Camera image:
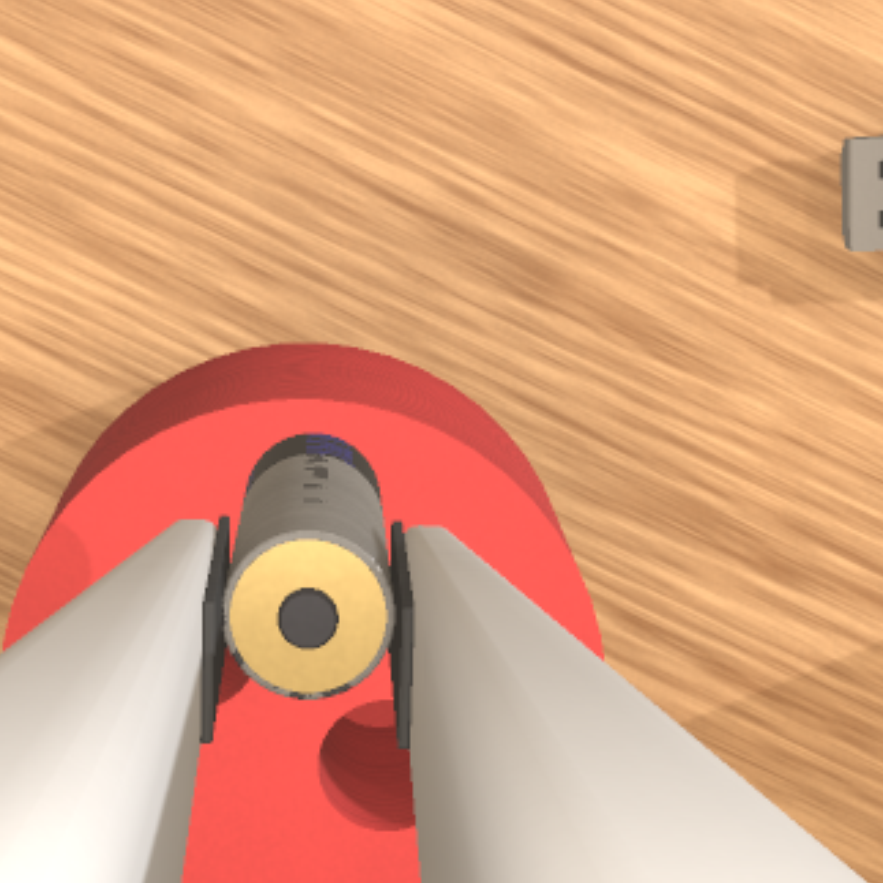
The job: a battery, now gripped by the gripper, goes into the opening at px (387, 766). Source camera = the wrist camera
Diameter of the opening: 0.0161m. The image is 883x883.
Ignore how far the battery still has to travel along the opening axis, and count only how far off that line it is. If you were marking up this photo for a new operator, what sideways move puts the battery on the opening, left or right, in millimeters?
Right, 7 mm

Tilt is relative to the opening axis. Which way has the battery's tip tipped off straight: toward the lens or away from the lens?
Away from the lens, by 3.3°.

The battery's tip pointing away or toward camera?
away

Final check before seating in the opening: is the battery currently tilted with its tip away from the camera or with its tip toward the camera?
It is tilted with its tip 3.3° away from the camera.

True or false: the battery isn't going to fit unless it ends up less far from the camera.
False

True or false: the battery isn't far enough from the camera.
True
